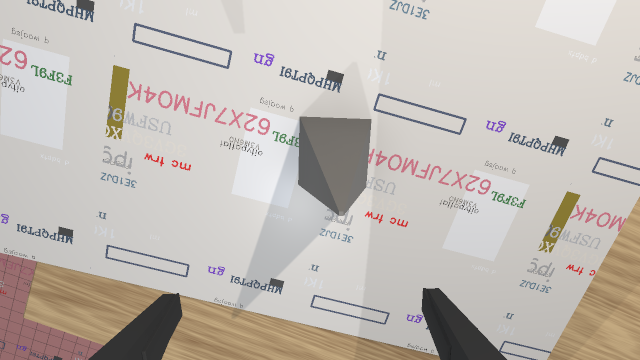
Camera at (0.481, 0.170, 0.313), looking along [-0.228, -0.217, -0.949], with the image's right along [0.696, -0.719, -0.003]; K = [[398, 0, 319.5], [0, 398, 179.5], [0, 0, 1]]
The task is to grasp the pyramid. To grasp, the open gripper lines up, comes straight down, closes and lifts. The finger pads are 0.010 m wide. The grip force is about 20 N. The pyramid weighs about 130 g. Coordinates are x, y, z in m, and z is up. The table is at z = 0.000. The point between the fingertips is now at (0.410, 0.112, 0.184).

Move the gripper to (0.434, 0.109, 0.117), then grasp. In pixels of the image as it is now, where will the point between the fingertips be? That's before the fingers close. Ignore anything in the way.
(342, 201)

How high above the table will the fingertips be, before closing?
0.117 m

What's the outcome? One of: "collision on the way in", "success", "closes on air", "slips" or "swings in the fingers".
success

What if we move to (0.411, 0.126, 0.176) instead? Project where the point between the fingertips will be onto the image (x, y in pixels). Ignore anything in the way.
(277, 267)

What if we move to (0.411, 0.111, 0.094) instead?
(310, 211)

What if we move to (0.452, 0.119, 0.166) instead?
(362, 201)
